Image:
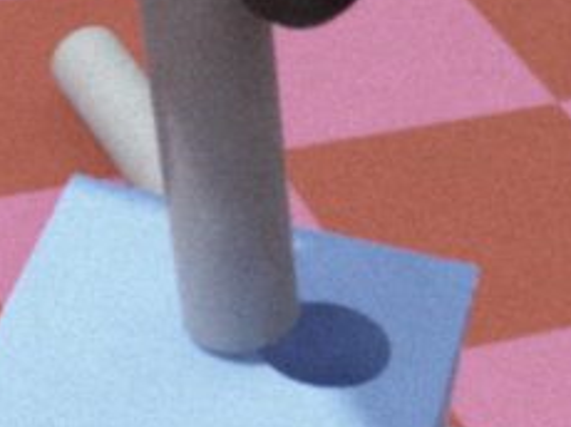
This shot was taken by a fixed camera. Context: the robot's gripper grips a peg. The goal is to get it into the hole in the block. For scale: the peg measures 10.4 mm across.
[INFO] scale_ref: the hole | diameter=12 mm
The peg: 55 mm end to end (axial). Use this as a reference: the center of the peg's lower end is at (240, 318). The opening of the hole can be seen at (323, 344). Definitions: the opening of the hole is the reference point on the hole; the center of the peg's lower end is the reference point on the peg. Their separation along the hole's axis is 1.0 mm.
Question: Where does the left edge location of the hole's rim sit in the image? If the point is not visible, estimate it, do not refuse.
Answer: (255, 334)
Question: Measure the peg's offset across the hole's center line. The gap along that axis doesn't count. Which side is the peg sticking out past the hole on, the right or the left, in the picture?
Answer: left
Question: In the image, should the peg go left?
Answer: No
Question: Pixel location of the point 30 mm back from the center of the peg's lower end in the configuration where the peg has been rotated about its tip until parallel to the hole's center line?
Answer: (279, 27)
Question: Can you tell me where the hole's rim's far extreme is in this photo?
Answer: (328, 302)
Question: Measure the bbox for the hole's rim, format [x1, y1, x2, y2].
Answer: [255, 301, 391, 388]
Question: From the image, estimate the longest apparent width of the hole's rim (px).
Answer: 137 px
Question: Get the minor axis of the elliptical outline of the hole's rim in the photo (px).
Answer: 86 px
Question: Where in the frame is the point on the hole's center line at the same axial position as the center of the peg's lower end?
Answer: (324, 335)
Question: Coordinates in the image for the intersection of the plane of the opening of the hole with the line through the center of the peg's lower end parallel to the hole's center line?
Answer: (239, 327)
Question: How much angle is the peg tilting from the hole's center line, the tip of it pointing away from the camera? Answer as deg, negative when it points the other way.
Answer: 4
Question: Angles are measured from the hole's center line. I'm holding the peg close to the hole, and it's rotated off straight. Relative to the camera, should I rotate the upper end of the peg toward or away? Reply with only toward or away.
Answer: away
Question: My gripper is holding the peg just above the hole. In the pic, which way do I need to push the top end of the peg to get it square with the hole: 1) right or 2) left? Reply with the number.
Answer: 1
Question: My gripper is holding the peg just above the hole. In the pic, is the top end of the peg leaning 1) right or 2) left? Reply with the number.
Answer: 2
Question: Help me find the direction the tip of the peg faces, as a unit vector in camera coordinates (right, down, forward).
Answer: [0.09, 0.74, 0.67]
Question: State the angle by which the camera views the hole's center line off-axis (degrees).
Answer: 51°
